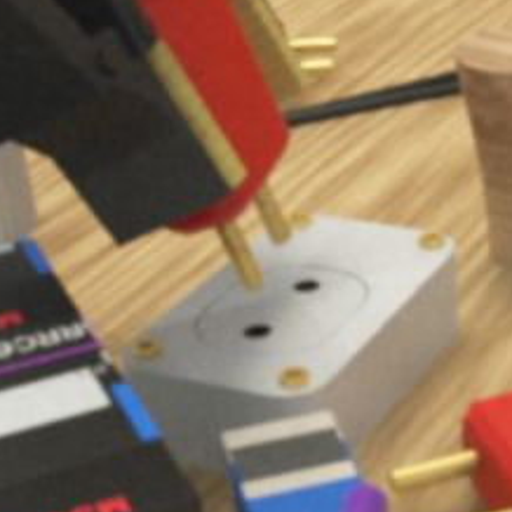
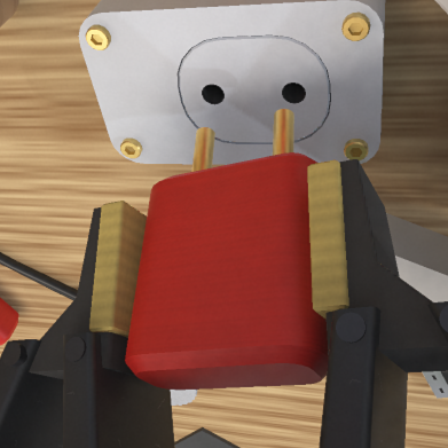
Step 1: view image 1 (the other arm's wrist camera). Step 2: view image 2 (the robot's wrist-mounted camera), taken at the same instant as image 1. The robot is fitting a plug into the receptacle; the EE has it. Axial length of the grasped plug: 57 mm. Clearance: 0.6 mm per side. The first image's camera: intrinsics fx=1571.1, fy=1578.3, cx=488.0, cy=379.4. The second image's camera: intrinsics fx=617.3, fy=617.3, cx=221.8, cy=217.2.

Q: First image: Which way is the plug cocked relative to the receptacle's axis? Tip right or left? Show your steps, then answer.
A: Tip at (270, 263)
50 mm back along its center line: (150, 18)
If it were straight, that would be at (237, 3)
The difference has a component of 88.6 px left
At about 5.81 px/mm, that's 88.6 / 5.81 = 15.2 mm
Its back end leans asin(15.2 / 50) = 18° that way, so its tip points right
Final answer: right
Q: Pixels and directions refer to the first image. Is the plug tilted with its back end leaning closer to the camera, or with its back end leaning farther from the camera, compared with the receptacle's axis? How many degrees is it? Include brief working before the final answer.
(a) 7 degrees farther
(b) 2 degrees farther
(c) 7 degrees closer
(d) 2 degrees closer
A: If it were straight, the plug would be seen about 64° from end-on
It's seen about 71° from end-on
Its back end leans 71 - 64 = 7° farther from the camera, so its tip points closer to the camera
Final answer: a
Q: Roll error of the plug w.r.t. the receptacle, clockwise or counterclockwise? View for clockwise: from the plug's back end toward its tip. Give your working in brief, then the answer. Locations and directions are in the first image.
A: Across its tip, its midline runs from (260, 266) to (279, 260)
Matched to the receptacle, that would run from (261, 265) to (278, 262)
So it's rolled about 14° counterclockwise
Final answer: counterclockwise
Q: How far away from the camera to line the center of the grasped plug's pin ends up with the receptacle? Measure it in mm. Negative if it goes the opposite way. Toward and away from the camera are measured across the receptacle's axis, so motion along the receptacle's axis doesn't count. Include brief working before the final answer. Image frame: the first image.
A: The first image: tip at (270, 263), receptacle at (282, 308)
The second image: tip at (243, 122), receptacle at (252, 93)
Let g be the gap along the axis, d the offset away from the first image's camera, and s the offset to the right in the first image
s ≈ -1.3 mm
In the first image it looks 8.6 mm out along the axis: 0.89 g + 0.46 d = 8.6
In the second image it looks 0.1 mm across the axis (right is positive): -0.57 d - 0.82 s = 0.1
Solving: g = 8.8 mm, d = 1.7 mm
Final answer: -1.7
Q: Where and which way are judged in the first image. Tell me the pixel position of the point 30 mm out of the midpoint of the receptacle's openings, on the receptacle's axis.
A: (264, 162)
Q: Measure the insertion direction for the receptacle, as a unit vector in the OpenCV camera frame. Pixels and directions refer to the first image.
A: [0.04, 0.86, 0.51]
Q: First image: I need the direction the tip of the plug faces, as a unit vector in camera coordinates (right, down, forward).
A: [0.36, 0.82, 0.44]
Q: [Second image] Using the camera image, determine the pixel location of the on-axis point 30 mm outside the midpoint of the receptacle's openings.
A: (226, 174)
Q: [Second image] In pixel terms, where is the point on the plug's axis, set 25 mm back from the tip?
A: (237, 220)
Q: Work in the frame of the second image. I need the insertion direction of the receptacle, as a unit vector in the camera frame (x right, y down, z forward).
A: [0.21, -0.67, 0.71]
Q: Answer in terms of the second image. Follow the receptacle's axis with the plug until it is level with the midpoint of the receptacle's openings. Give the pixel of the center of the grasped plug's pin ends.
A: (250, 101)
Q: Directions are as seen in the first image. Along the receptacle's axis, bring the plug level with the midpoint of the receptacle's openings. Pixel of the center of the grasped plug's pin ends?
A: (275, 305)
